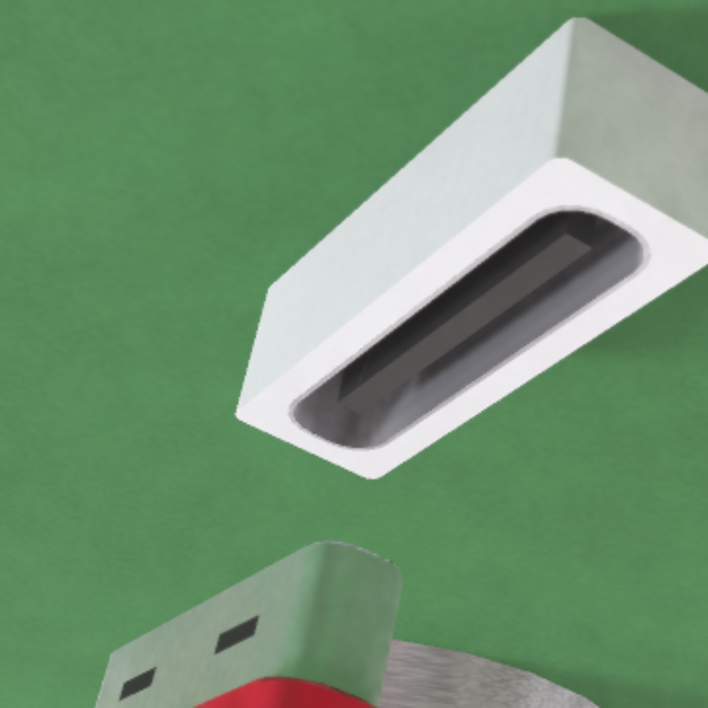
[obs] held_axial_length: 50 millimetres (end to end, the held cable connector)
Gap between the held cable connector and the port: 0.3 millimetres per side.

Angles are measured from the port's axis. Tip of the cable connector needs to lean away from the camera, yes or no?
Yes
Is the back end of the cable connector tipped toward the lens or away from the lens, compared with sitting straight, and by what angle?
Away from the lens, 2.6°
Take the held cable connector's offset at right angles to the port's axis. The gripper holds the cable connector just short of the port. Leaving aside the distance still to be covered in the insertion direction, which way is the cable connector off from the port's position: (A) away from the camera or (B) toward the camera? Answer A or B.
A
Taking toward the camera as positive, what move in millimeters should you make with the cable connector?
14.8 mm
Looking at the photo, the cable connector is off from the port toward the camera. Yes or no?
No
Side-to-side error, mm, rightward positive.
-9.6 mm
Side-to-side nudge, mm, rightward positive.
9.6 mm
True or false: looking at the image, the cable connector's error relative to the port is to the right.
False
